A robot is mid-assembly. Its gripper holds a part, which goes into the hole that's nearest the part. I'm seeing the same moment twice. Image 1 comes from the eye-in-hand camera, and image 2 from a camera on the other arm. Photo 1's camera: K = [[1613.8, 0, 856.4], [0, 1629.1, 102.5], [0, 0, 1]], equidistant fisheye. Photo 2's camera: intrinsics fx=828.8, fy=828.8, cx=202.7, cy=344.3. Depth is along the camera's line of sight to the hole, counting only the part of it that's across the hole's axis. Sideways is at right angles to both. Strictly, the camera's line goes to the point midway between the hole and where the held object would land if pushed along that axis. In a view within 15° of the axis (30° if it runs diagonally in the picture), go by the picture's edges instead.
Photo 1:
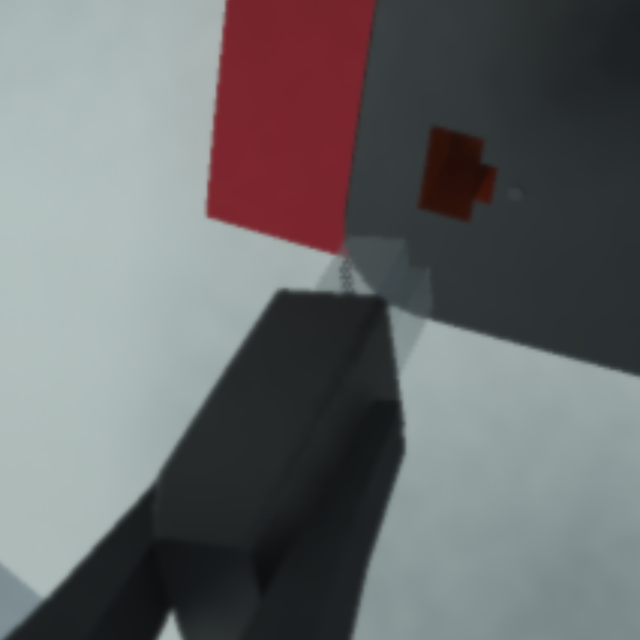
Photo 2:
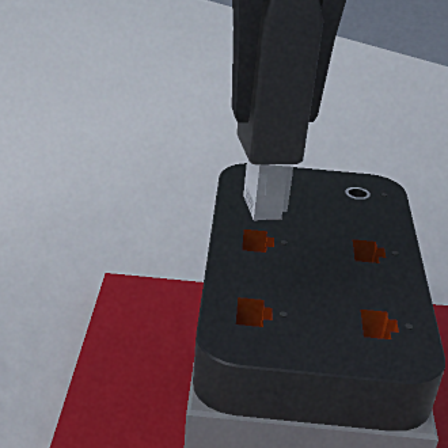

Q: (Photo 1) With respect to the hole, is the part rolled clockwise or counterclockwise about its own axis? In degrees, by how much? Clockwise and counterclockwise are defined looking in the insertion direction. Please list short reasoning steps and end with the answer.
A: Across its tip, its midline runs from (345, 281) to (422, 286)
Matched to the hole, that would run from (345, 272) to (421, 294)
So it's rolled about 14° counterclockwise
Answer: Counterclockwise, 14°
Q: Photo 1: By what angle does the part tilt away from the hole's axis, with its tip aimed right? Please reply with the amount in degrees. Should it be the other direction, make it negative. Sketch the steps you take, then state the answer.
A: Tip at (383, 283)
50 mm back along its center line: (219, 585)
If it were straight, that would be at (219, 585)
The difference has a component of 0.0 px left
At about 12.06 px/mm, that's 0.0 / 12.06 = 0.0 mm
Its rear end leans asin(0.0 / 50) = 0° that way
Answer: 0
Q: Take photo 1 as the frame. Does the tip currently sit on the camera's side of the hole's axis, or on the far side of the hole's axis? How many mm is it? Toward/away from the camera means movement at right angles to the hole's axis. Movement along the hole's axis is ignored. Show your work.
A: Photo 1: tip at (383, 283), hole at (450, 174)
Photo 2: tip at (261, 208), hole at (250, 311)
Let g be the gap along the axis, d the offset away from photo 1's camera, and s the offset to the right in photo 1
s ≈ -0.5 mm
In photo 1 it looks 13.8 mm out along the axis: 0.51 g + 0.86 d = 13.8
In photo 2 it looks 24.7 mm out along the axis: 0.81 g - 0.56 d - 0.16 s = 24.7
Solving: g = 29.4 mm, d = -1.4 mm
Answer: Camera's side, 1.4 mm
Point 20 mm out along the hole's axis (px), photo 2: (258, 245)
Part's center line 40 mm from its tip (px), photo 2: (282, 36)
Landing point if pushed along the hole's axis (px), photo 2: (250, 308)
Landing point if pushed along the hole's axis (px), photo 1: (451, 163)
